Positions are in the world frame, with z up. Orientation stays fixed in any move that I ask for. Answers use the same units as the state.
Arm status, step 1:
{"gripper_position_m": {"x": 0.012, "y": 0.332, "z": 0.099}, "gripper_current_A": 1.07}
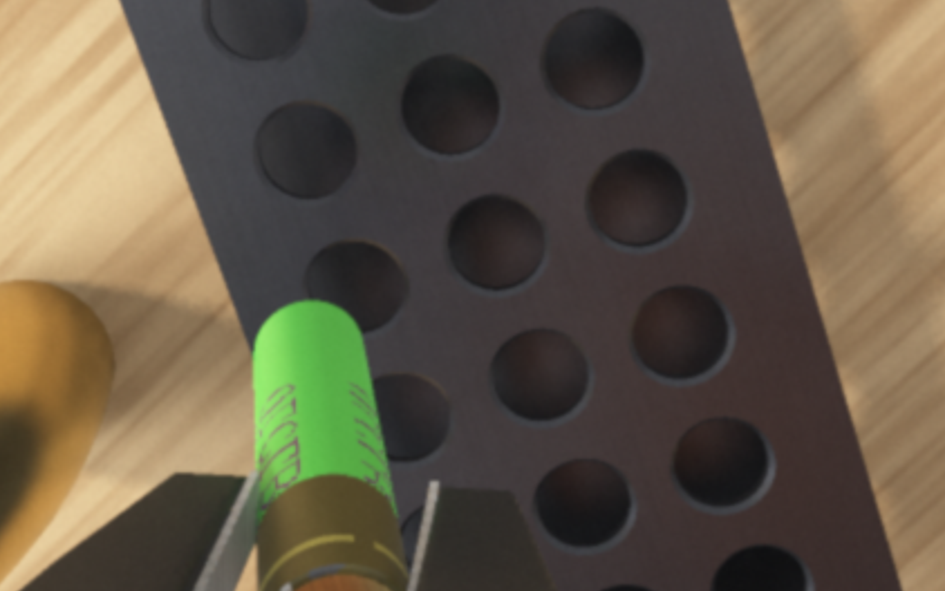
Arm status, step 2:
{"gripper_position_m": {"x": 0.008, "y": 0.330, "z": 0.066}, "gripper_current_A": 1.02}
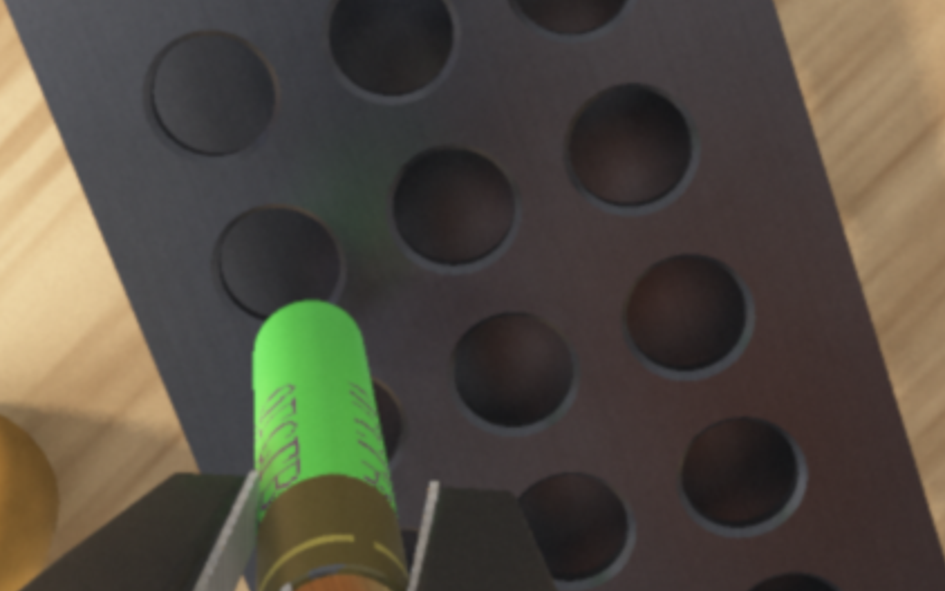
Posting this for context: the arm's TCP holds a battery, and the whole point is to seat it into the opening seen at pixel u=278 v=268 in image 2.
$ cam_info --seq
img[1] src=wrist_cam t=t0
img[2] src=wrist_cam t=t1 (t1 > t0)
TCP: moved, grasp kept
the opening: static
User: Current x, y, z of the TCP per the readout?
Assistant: {"x": 0.008, "y": 0.330, "z": 0.066}
